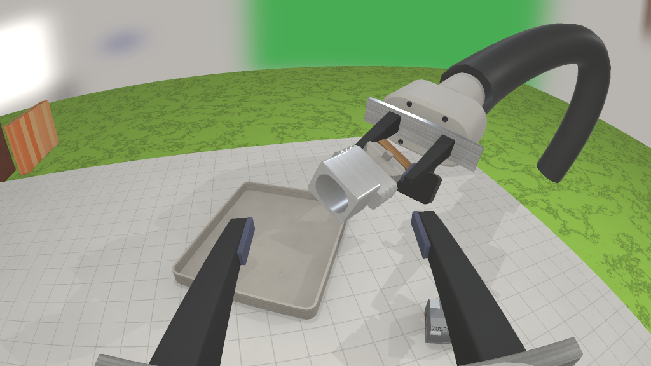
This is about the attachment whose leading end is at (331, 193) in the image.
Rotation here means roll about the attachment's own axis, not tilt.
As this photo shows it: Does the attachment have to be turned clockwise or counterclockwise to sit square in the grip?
counterclockwise
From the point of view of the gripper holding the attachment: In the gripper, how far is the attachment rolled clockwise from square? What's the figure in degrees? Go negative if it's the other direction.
-18
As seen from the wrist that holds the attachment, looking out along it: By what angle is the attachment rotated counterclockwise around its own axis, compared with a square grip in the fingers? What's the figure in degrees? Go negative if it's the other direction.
+18
